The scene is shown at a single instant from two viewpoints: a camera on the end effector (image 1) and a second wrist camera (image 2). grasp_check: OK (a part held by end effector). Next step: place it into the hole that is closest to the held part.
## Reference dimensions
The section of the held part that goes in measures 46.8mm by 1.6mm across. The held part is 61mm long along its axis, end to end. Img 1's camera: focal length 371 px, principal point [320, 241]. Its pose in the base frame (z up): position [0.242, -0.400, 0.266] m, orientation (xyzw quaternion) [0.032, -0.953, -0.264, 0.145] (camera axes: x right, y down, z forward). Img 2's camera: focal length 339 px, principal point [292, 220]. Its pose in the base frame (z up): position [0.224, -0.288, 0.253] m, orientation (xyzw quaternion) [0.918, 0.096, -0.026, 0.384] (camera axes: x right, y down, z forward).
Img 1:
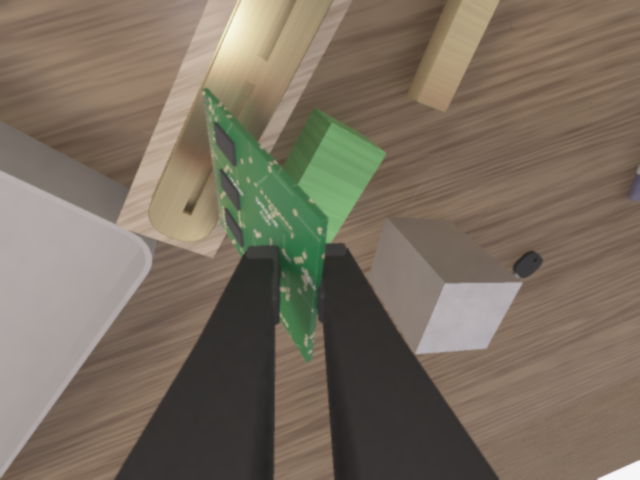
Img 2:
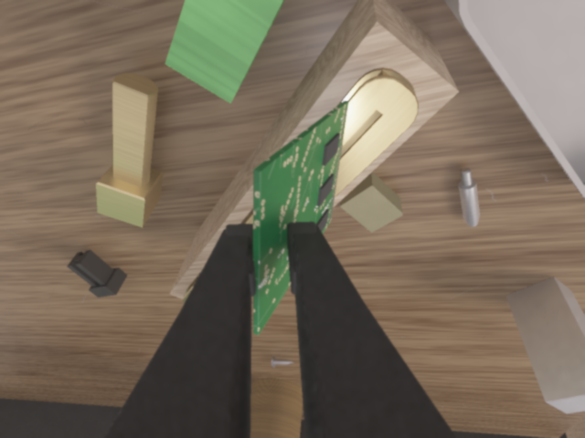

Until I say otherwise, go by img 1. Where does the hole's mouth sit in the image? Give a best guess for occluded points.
[216, 153]

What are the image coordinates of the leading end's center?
[214, 164]

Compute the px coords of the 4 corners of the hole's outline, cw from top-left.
[245, 80], [255, 85], [191, 215], [182, 212]

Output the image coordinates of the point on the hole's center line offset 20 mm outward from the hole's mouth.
[218, 175]

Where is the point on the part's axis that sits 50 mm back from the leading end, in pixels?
[290, 270]

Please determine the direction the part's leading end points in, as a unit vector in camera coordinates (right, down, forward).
[-0.52, -0.61, 0.60]

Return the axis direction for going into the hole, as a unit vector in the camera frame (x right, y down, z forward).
[-0.26, -0.51, 0.82]

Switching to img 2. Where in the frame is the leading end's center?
[337, 166]

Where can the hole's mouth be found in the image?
[334, 159]

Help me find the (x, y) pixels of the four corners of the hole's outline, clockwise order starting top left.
[376, 109], [383, 114], [302, 199], [296, 195]

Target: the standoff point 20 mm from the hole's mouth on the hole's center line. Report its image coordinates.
[332, 193]

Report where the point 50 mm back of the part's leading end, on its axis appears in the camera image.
[277, 239]

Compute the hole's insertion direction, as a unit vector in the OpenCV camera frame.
[0.12, -0.70, 0.70]

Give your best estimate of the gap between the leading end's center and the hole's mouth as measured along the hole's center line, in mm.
6.3 mm

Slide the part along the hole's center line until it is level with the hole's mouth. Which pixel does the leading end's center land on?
[337, 156]

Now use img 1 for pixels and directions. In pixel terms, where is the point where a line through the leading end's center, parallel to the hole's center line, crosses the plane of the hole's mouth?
[214, 157]

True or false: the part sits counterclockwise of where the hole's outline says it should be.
True.

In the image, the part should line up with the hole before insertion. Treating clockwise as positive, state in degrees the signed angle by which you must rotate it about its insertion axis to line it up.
+32.5°

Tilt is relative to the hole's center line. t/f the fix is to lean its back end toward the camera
true

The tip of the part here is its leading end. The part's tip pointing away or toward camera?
toward

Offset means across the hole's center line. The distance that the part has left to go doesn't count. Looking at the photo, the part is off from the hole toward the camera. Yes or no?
No

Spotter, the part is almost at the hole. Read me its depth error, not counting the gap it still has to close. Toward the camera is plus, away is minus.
-1.6 mm

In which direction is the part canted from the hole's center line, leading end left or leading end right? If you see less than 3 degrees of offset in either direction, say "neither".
Left

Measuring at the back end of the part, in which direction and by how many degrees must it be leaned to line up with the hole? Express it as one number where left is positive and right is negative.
+17.4°

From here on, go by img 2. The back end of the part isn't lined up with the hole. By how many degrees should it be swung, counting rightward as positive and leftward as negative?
+15.9°

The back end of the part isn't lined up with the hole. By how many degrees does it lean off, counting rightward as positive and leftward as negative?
-15.9°
